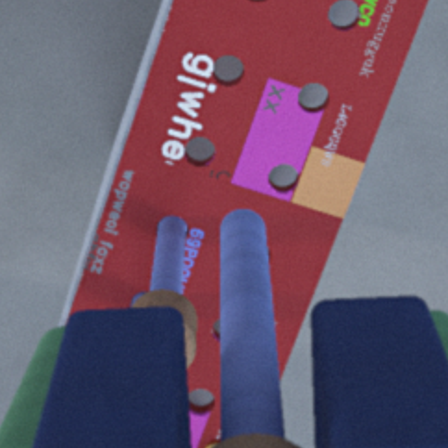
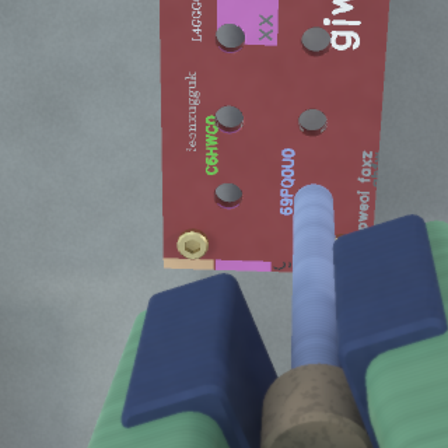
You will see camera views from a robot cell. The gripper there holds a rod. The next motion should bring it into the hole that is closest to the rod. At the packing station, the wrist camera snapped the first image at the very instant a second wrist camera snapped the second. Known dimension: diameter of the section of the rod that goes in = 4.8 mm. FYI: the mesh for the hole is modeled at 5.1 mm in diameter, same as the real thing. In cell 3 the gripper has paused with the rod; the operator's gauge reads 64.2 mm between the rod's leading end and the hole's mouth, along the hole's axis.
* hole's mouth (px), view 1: [228, 70]
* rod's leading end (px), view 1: [242, 228]
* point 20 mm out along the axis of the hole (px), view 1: [229, 107]
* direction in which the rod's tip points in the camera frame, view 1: [0.00, -0.25, 0.97]
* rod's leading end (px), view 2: [313, 201]
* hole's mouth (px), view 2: [316, 42]
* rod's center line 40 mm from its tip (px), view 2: [316, 380]
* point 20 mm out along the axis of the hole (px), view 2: [317, 79]
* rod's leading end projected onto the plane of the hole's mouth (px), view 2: [310, 46]
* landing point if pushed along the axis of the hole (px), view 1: [235, 68]
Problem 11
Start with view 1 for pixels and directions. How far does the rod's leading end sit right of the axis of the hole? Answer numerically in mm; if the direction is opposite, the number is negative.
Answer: 1.1
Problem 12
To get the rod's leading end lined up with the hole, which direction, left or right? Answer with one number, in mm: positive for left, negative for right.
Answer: 1.1
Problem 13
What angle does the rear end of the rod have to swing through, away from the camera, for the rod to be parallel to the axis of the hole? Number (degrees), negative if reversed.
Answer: 0
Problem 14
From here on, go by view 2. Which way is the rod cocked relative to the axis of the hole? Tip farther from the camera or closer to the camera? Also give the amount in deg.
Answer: 0°
